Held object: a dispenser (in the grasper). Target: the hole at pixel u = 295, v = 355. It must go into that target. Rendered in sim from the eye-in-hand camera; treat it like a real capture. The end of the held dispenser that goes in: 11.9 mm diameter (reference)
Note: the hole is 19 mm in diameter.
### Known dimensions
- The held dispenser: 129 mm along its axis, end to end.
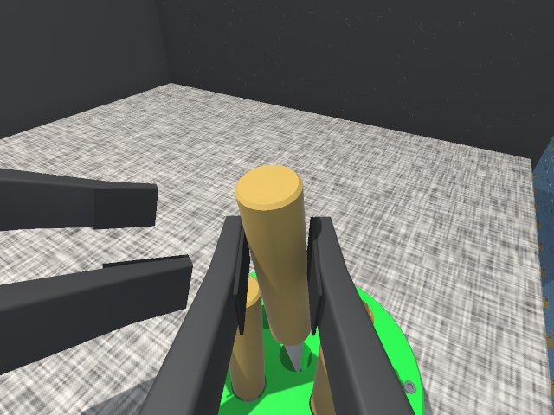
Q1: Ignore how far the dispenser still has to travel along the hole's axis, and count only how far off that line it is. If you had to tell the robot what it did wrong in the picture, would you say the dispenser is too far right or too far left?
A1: I'd say it's too far right.

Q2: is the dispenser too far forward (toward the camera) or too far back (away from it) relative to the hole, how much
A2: too far forward, 11.3 mm

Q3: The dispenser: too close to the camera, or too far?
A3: Too close

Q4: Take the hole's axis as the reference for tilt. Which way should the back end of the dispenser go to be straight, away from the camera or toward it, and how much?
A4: Away from the camera, 8 degrees.

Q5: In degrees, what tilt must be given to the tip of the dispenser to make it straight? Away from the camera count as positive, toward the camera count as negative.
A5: -8°

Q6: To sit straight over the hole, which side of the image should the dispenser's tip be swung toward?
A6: Left

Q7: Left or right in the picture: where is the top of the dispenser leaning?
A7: Left

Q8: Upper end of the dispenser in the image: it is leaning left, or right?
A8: left
